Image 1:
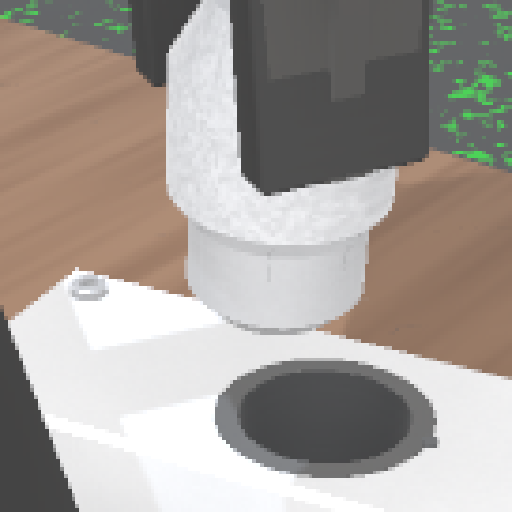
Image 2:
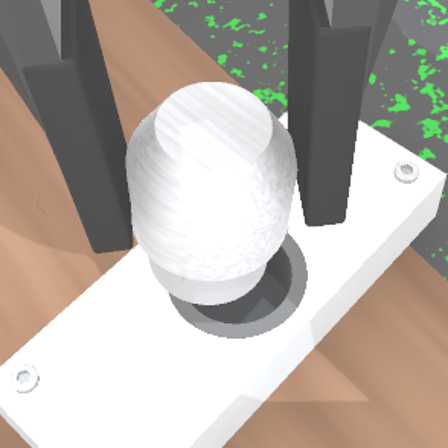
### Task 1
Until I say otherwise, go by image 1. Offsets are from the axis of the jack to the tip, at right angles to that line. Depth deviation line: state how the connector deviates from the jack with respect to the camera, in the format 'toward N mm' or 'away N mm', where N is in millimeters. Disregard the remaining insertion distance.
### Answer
away 2 mm
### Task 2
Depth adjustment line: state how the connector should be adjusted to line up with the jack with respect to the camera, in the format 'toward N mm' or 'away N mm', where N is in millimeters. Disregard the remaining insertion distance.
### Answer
toward 2 mm
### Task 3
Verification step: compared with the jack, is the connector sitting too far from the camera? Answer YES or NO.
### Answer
YES
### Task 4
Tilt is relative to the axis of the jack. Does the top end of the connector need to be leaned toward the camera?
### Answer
No
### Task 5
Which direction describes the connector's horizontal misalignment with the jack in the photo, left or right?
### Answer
Left
